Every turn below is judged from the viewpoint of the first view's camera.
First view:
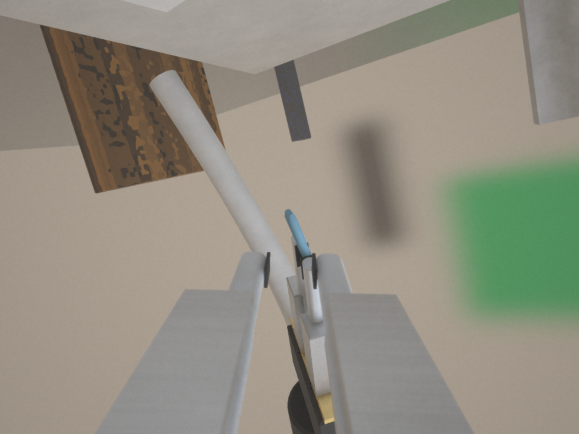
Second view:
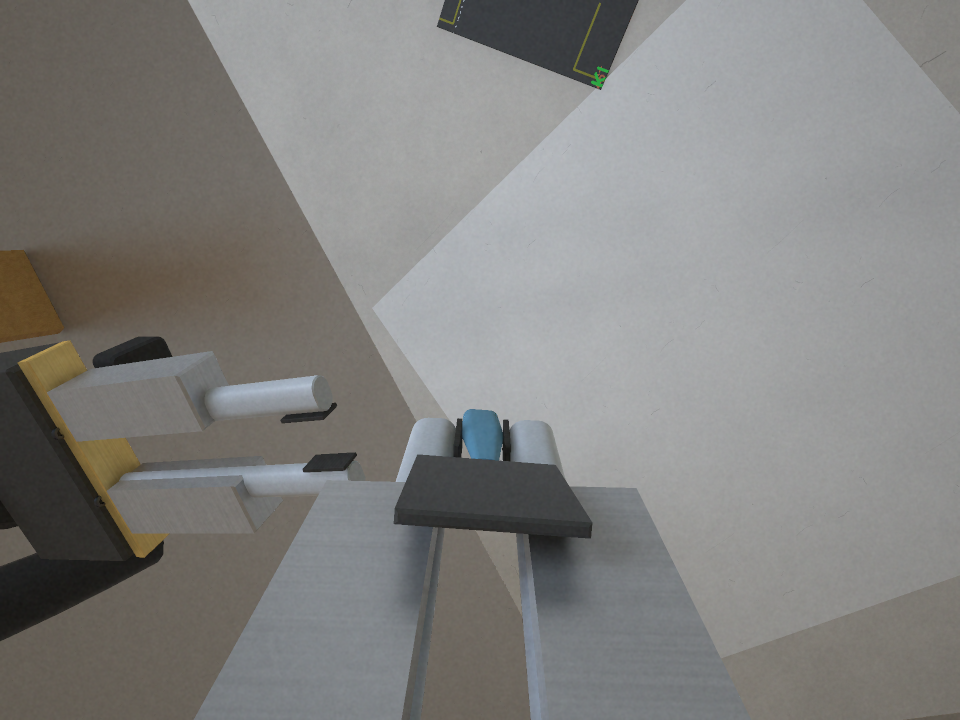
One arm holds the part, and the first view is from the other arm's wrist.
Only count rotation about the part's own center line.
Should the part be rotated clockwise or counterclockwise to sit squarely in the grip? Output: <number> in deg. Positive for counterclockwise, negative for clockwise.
-3
